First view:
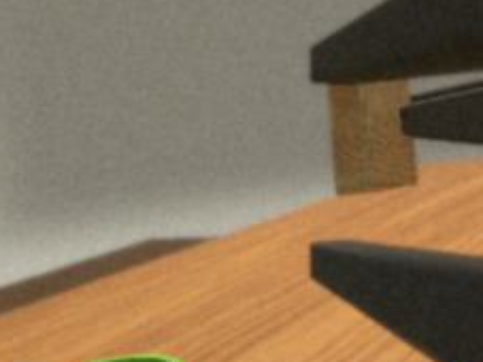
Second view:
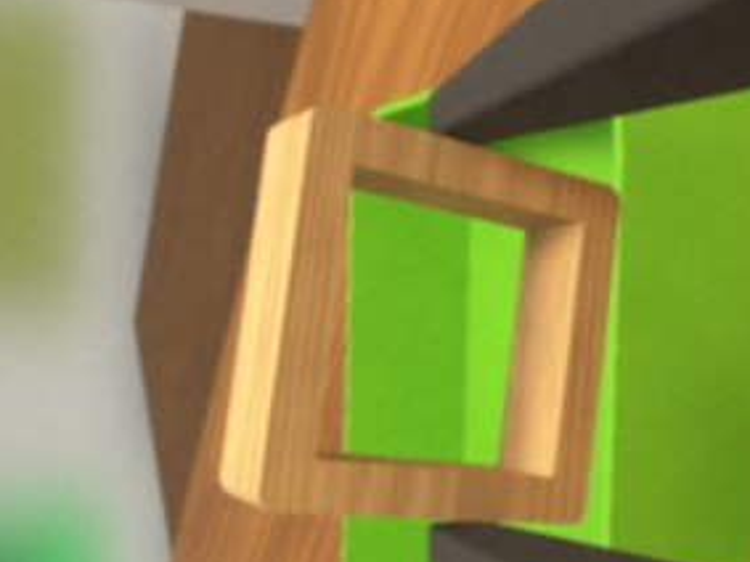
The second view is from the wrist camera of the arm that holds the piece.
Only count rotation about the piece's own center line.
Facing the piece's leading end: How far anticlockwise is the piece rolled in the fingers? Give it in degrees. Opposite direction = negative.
8
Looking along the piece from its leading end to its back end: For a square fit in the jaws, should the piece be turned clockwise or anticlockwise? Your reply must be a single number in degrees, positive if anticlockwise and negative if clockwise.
-8
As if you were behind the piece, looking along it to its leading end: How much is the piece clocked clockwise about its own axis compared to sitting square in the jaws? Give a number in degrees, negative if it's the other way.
8
